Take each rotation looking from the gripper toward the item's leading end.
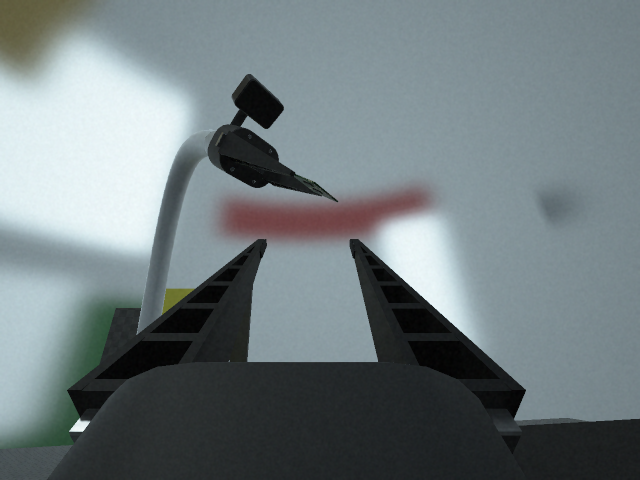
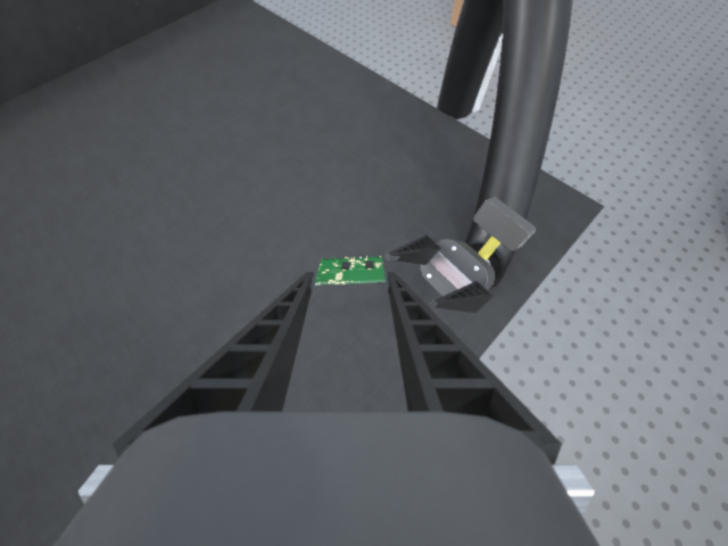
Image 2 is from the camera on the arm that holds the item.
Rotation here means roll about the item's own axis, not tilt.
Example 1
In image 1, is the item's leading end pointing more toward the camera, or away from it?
Toward
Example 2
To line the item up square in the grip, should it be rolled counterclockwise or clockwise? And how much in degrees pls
3° clockwise
